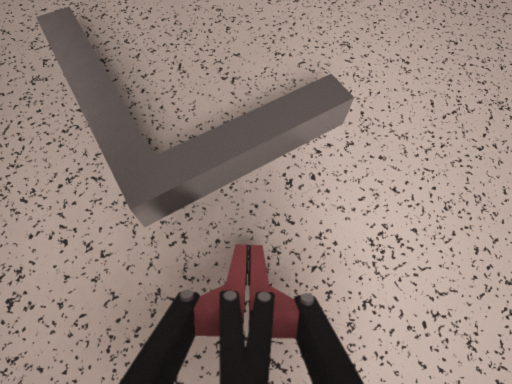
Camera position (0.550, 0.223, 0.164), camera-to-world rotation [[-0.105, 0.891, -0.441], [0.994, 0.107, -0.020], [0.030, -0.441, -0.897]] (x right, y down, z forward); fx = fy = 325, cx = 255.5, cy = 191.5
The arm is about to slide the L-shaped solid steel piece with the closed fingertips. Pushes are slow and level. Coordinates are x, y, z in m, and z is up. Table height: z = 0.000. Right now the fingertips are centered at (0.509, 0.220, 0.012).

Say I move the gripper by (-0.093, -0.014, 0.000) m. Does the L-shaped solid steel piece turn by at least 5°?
Yes.

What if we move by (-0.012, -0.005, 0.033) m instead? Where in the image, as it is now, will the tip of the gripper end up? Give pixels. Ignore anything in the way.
(239, 204)
